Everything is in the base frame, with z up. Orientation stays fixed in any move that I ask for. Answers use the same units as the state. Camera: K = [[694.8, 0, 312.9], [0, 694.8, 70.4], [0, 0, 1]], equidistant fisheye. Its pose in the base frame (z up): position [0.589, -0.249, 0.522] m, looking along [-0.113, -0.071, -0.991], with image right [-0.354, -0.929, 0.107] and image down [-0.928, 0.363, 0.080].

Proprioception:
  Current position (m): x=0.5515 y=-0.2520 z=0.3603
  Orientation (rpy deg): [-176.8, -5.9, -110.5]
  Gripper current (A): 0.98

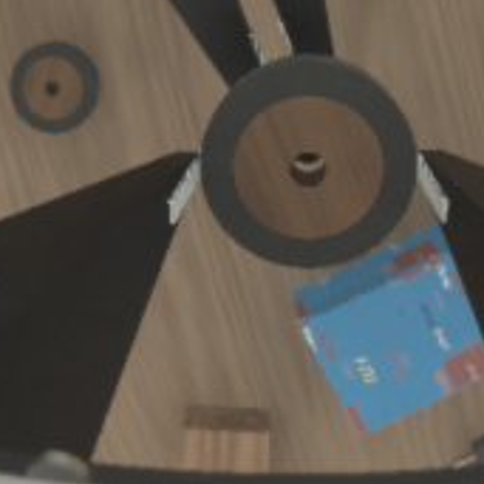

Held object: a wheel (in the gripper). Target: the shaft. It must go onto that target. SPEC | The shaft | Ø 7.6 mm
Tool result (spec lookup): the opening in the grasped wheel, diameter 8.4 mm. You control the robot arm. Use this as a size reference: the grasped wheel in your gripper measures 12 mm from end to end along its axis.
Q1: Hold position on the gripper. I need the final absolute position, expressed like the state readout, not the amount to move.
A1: x=0.5515 y=-0.2520 z=0.3603
